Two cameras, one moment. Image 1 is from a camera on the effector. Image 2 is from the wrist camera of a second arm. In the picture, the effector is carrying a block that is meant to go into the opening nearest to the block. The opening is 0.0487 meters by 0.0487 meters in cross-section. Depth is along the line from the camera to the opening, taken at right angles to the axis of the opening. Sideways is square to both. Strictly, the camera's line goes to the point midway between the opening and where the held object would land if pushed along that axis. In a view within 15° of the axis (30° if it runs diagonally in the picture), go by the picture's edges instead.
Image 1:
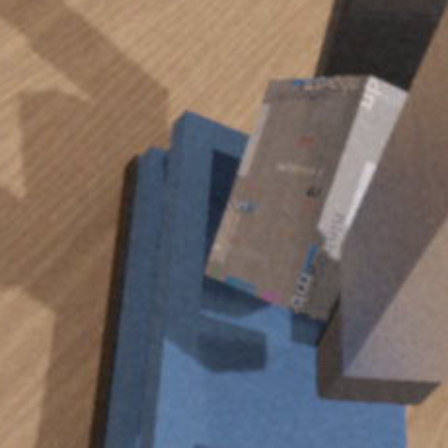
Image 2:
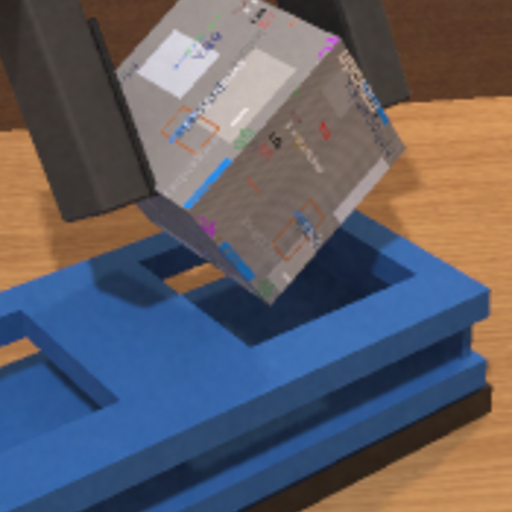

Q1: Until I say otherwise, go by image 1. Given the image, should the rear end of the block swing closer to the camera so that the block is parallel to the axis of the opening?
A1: No
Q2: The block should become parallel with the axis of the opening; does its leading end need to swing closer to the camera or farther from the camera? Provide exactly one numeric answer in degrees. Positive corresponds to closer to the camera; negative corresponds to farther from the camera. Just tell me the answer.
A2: +21
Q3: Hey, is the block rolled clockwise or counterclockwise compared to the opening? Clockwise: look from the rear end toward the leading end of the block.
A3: Counterclockwise
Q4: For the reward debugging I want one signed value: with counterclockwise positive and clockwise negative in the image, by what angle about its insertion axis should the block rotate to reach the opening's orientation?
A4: -2°
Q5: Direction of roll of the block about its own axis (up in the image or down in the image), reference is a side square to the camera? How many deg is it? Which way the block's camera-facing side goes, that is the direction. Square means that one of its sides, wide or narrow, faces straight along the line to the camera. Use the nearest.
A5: 7° up
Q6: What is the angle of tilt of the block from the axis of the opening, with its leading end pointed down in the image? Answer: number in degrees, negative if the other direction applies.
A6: -25
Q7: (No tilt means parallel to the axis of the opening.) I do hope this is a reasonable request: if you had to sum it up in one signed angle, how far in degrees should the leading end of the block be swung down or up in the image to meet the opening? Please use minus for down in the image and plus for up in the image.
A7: -25°
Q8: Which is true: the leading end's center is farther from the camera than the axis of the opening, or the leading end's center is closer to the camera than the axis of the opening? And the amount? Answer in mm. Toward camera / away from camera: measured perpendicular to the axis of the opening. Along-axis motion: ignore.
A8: 1 mm closer
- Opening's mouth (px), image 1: (285, 254)
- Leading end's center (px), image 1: (315, 206)
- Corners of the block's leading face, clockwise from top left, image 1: (269, 79), (419, 144), (357, 319), (203, 273)
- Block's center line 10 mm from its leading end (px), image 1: (339, 211)
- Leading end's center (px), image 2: (273, 186)
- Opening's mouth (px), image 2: (275, 268)
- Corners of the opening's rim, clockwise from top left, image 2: (137, 261), (297, 201), (417, 274), (250, 347)
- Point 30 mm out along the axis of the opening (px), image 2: (269, 155)
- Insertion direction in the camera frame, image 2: [0.02, 0.80, 0.61]
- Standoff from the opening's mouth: 19 mm
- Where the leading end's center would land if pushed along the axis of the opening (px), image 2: (277, 255)
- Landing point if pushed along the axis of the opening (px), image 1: (271, 236)
